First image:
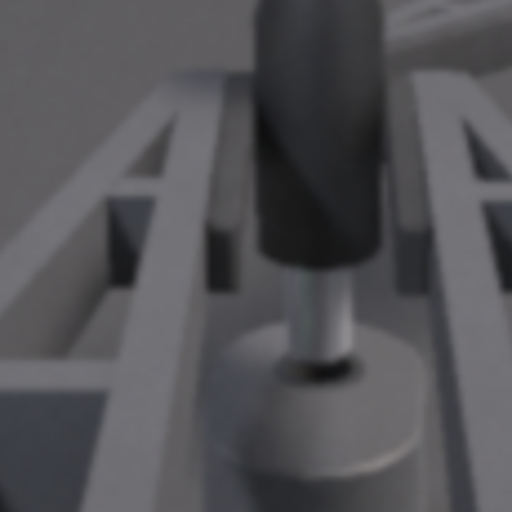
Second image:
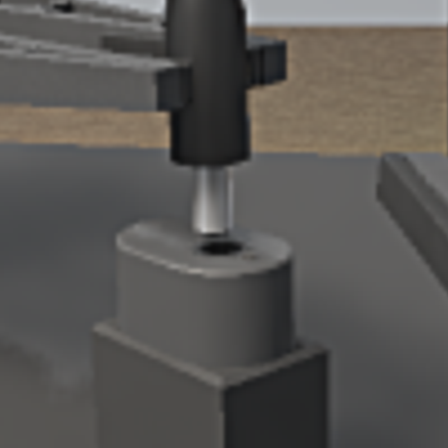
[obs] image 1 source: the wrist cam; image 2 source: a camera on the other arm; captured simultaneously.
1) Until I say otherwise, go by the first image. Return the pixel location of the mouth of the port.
(319, 368)

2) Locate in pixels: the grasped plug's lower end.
(318, 354)

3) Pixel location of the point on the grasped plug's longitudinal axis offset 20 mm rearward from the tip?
(319, 148)

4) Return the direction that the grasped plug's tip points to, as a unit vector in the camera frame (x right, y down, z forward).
[0.00, 0.94, 0.35]

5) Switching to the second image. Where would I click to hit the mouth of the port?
(220, 248)

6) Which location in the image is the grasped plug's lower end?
(214, 232)

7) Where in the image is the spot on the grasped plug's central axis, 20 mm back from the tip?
(207, 95)

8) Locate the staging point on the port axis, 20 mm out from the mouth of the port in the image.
(216, 111)

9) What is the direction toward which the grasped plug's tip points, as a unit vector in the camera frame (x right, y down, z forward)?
[0.09, 0.97, 0.22]

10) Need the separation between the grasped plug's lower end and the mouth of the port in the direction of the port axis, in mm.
2.0

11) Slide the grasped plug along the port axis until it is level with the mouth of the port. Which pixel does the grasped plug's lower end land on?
(215, 246)

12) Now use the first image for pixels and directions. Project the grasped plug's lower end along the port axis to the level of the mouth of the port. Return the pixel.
(318, 374)

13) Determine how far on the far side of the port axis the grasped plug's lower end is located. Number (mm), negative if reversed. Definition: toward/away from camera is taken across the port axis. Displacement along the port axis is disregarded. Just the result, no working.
-1.2
